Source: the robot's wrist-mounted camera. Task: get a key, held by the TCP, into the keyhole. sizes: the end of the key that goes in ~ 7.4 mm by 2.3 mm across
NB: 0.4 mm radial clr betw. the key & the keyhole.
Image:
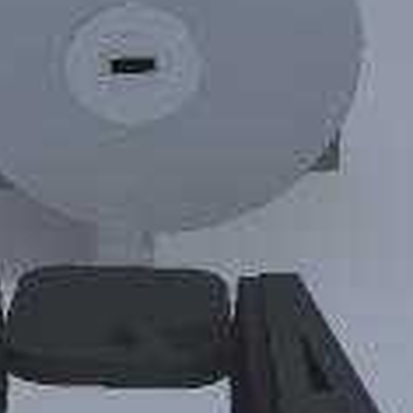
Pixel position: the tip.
[131, 200]
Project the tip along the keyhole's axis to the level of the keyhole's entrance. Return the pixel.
[133, 65]
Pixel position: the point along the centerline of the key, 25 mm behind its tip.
[125, 269]
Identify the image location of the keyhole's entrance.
[133, 65]
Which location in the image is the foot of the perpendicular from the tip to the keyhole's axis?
[131, 200]
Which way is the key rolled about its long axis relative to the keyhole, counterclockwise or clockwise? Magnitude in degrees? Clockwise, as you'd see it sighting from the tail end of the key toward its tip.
4° clockwise
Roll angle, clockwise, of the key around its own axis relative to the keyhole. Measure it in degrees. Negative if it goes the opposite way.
+4
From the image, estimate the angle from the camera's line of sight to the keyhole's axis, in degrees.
26
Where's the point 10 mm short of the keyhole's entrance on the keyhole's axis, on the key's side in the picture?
[133, 91]
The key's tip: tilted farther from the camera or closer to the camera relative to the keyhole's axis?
Farther
